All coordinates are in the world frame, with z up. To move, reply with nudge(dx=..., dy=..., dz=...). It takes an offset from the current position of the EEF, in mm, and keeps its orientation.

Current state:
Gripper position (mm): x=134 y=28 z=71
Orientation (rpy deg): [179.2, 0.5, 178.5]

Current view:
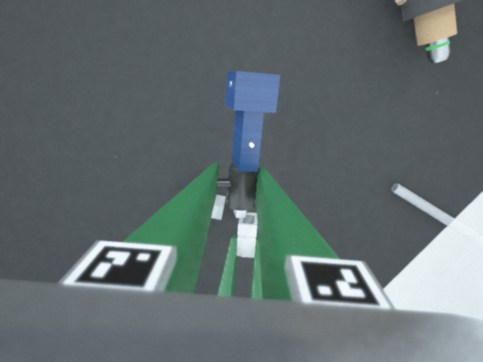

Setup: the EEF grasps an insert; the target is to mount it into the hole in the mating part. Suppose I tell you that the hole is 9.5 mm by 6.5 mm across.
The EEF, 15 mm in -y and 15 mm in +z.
nudge(dx=0, dy=-15, dz=15)
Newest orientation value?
[179.2, 0.5, 178.5]
